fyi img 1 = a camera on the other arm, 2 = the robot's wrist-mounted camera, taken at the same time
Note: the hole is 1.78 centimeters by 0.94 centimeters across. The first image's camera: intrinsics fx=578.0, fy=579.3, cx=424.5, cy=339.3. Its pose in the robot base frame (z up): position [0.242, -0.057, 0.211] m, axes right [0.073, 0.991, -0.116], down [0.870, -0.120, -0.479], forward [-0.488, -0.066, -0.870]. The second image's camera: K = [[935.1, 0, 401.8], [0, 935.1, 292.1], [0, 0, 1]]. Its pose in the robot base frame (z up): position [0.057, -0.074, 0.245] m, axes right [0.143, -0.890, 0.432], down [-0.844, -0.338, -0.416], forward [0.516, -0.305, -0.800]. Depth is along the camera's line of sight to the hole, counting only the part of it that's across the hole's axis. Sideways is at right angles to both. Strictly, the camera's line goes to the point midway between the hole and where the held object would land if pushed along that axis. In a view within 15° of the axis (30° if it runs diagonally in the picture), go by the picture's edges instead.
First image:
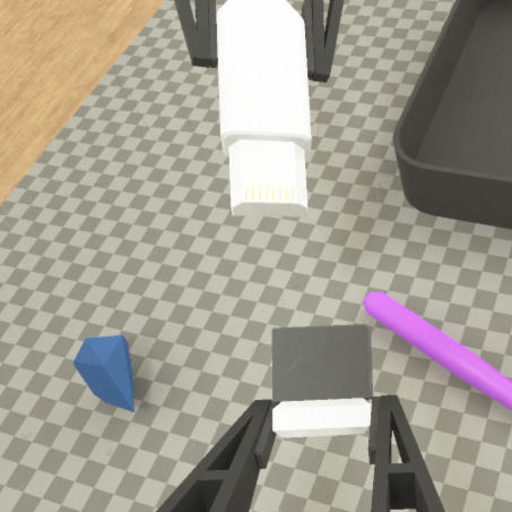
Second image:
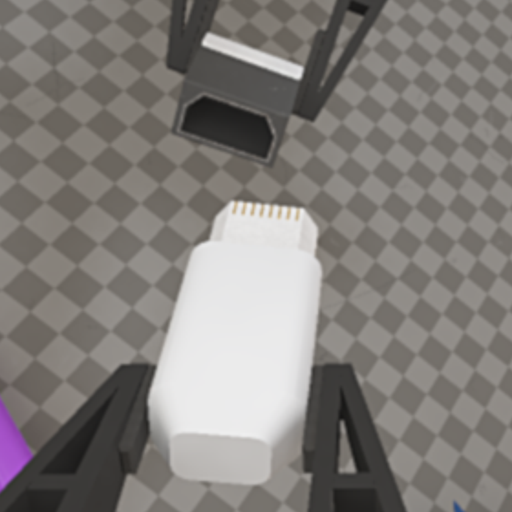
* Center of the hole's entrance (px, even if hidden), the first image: [323, 330]
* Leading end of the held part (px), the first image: [270, 209]
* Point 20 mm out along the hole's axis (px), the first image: [321, 246]
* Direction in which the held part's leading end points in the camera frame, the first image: [0.08, 0.99, -0.14]
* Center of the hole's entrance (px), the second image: [229, 125]
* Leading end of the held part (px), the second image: [266, 226]
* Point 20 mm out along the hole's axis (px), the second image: [209, 179]
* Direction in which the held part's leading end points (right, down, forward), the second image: [0.00, -0.63, 0.78]
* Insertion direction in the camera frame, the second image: [0.03, -0.61, 0.79]
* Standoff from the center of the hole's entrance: 29.1 mm
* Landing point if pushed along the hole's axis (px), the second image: [288, 143]
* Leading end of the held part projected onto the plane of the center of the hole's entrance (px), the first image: [271, 331]

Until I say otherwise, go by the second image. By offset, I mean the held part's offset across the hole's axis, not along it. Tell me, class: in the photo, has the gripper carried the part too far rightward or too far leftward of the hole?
It has carried it too far rightward.

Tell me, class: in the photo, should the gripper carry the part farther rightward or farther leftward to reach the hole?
It should carry it farther leftward.

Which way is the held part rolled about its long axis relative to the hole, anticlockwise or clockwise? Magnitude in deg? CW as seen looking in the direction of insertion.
14° anticlockwise
